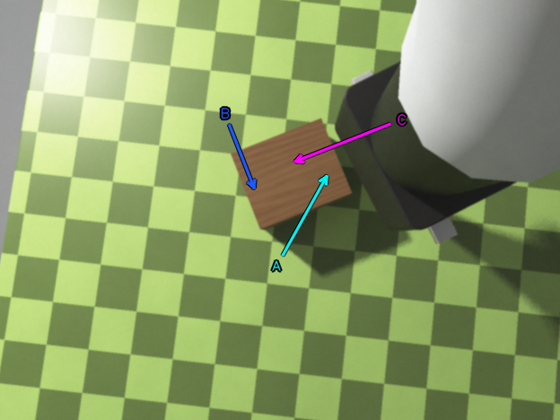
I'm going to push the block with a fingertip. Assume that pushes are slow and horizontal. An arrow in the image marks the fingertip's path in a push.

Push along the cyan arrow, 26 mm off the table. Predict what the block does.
It slides, and turns counterclockwise by about 25° (seen from above).
